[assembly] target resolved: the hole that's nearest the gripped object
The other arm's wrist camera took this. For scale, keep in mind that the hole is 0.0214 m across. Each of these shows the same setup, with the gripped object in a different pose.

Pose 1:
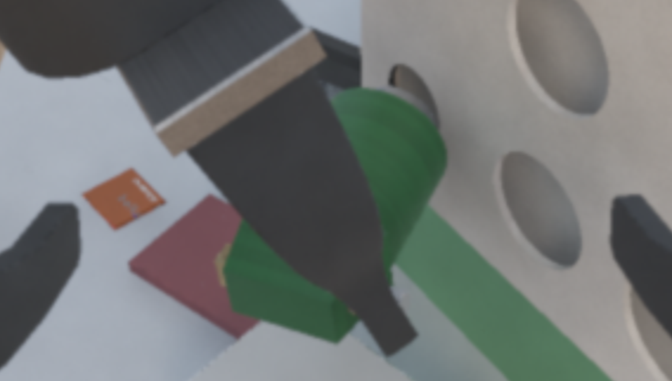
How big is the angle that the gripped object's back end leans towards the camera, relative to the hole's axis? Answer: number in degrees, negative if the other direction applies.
20
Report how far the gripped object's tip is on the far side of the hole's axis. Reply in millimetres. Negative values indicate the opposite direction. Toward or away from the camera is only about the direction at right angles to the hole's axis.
-0.3
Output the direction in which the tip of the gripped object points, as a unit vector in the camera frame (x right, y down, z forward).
[0.40, -0.63, 0.66]

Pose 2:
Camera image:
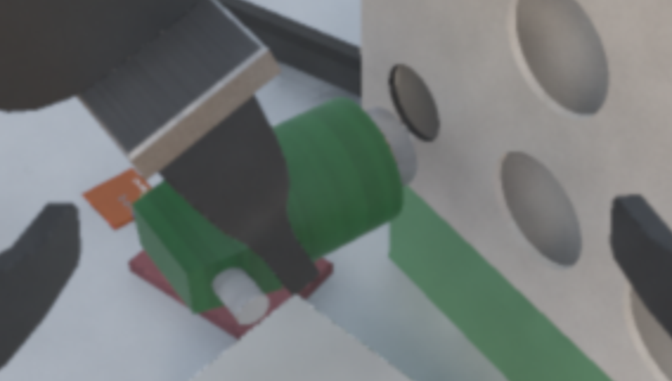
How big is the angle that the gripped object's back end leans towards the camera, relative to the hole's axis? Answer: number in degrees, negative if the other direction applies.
0
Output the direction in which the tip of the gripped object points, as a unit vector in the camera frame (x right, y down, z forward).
[0.81, -0.39, 0.44]

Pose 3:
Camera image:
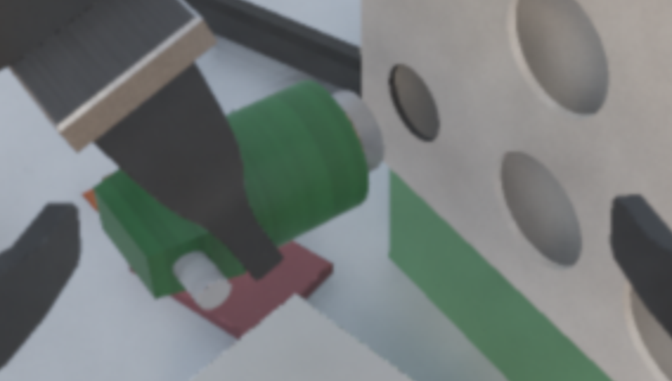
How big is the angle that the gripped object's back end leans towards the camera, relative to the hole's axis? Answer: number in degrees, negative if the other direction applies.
0
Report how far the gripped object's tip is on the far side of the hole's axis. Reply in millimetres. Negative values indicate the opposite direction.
0.1
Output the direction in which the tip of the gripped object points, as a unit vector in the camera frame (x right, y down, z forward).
[0.81, -0.39, 0.44]

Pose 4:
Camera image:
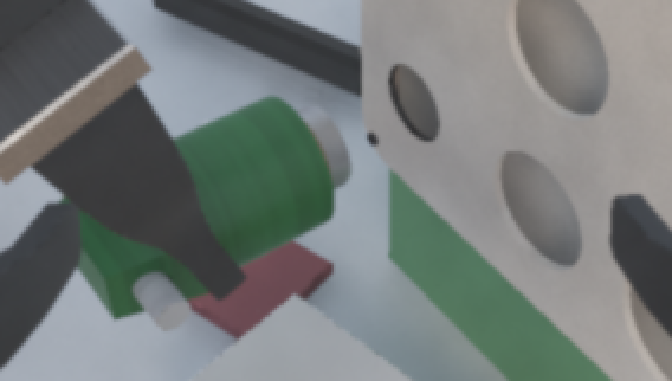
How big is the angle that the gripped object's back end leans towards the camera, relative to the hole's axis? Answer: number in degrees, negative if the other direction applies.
0
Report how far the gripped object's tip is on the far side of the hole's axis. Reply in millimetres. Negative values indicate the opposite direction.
0.0
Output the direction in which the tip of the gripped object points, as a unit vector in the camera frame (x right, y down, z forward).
[0.81, -0.39, 0.44]

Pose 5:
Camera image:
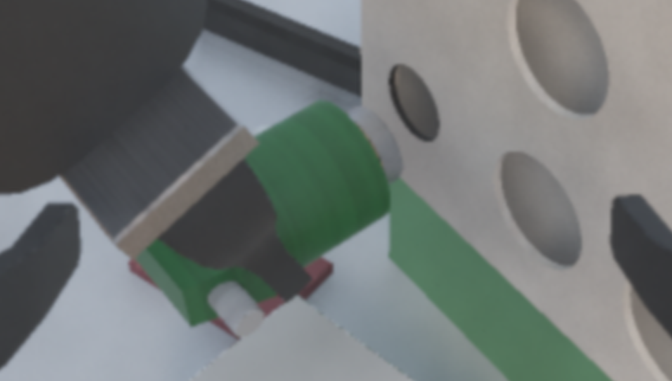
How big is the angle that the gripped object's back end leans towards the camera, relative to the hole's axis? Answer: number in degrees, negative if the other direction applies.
-1
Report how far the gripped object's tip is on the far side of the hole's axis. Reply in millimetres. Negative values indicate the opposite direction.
5.1
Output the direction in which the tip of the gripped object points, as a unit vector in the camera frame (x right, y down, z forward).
[0.78, -0.46, 0.42]

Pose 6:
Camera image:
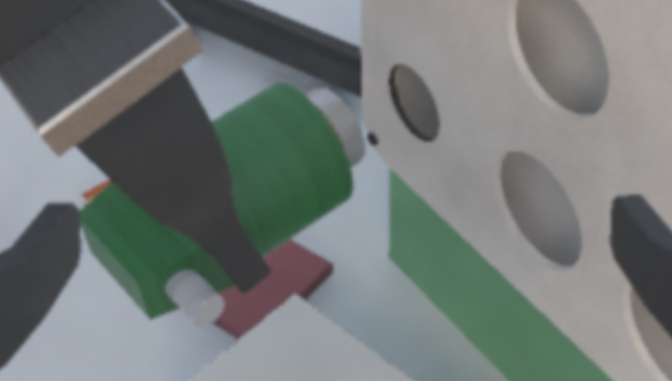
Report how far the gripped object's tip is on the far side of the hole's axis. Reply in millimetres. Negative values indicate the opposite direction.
0.3
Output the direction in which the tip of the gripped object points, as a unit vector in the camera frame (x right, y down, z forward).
[0.76, -0.49, 0.43]

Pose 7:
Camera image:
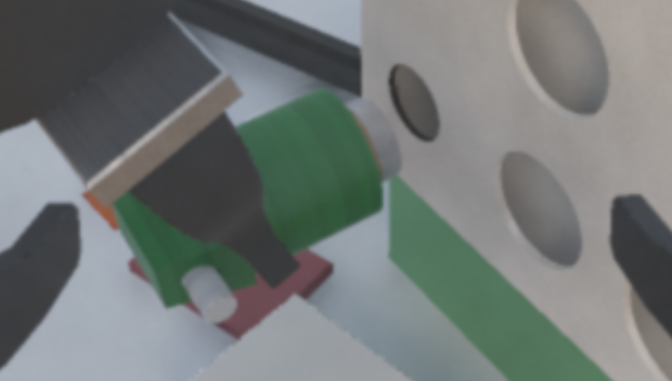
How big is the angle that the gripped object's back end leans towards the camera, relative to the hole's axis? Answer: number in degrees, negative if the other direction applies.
-6
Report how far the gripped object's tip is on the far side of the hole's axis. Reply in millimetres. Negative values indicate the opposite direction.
-3.5
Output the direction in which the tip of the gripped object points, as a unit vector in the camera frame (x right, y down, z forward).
[0.85, -0.40, 0.34]
